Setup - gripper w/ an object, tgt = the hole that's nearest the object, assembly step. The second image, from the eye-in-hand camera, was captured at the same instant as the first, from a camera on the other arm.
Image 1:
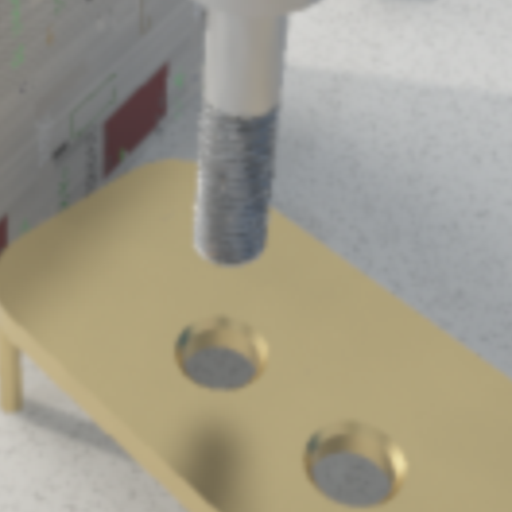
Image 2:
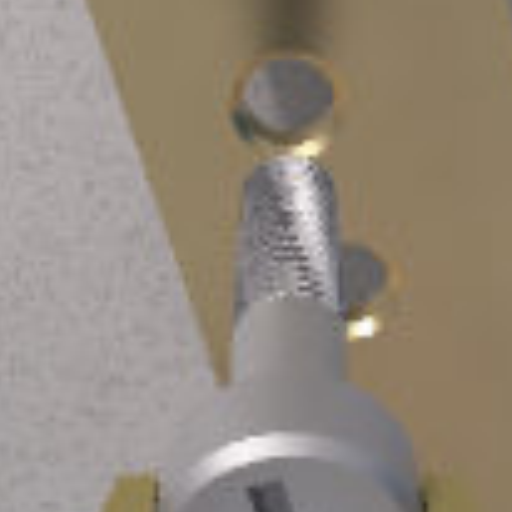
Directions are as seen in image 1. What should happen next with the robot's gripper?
It's lined up and straight, so slide it straight in.
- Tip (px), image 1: [229, 242]
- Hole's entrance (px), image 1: [221, 352]
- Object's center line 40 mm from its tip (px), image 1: [246, 43]
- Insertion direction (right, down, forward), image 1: [-0.04, 0.83, 0.56]
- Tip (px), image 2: [288, 196]
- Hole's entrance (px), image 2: [289, 106]
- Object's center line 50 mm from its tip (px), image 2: [290, 463]
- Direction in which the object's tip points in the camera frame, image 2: [0.00, -0.32, 0.95]
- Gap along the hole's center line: 26 mm
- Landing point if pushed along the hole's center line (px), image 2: [289, 105]
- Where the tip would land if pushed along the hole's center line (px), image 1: [221, 351]
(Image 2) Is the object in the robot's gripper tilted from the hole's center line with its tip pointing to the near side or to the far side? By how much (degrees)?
0.0°
